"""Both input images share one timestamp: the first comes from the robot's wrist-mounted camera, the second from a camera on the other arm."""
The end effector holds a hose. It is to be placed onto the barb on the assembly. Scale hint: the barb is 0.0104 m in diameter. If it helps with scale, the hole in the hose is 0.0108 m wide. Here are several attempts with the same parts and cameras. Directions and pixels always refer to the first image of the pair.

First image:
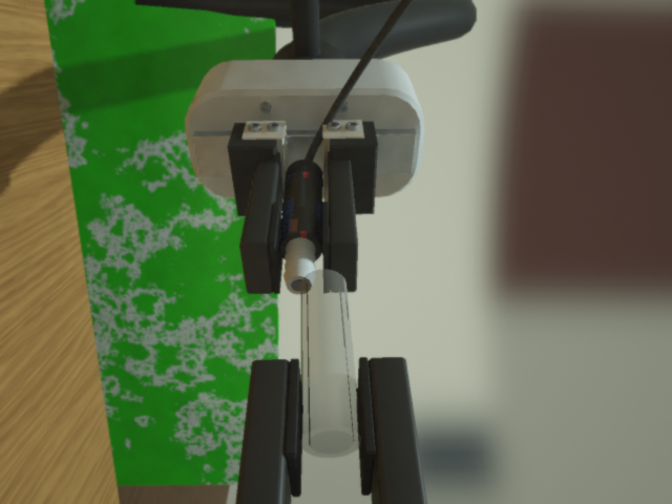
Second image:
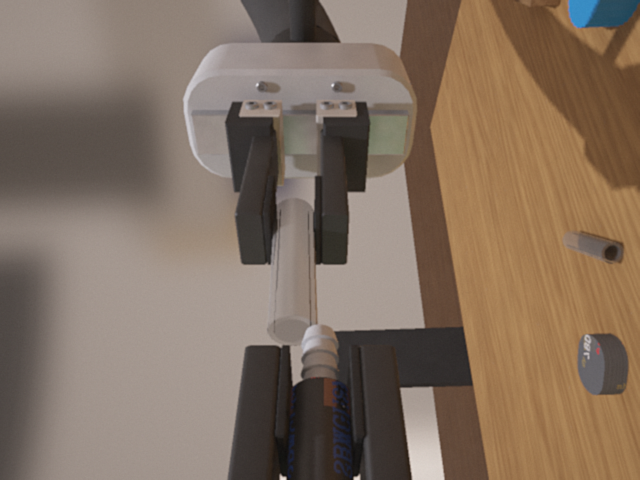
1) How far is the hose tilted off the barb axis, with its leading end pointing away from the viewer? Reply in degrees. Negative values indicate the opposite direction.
-1
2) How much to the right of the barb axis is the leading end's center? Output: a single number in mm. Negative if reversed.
7.8
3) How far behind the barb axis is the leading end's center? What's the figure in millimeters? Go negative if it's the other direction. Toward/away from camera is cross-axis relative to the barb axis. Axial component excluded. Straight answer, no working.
-0.6
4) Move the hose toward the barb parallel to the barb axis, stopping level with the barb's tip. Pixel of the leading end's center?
[323, 284]
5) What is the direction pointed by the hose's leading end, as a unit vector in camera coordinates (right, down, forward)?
[-0.05, -0.65, 0.76]

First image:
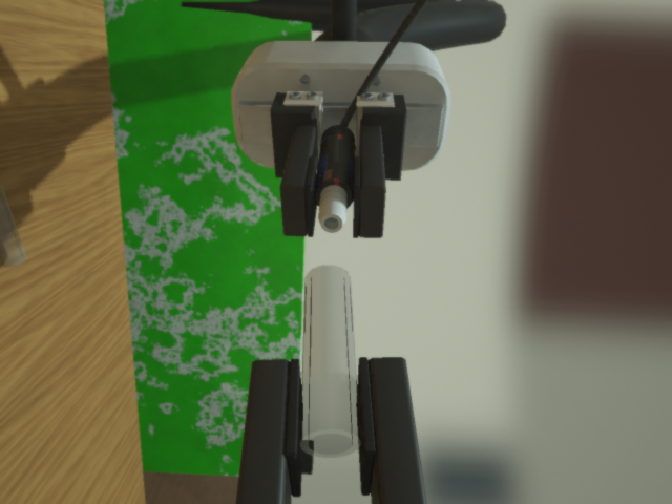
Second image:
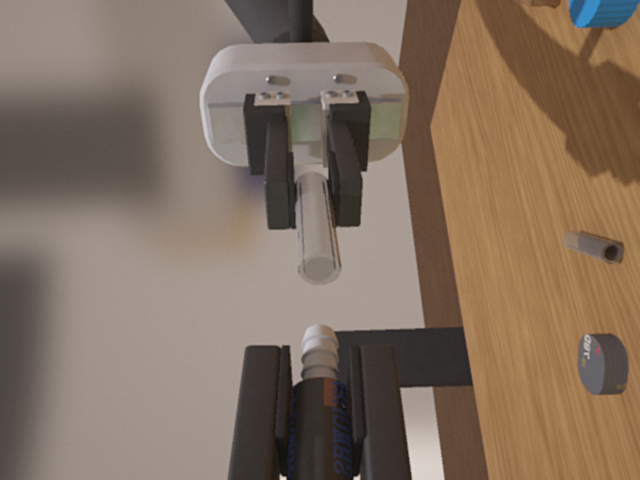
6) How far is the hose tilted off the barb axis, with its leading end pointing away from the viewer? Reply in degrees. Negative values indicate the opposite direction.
-6
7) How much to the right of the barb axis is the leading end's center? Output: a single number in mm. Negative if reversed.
0.2
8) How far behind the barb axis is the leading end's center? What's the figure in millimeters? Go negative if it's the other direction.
2.9
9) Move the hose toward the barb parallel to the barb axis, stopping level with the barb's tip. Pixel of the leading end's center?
[331, 230]
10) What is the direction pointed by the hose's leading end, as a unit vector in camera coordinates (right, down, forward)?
[-0.02, -0.69, 0.73]
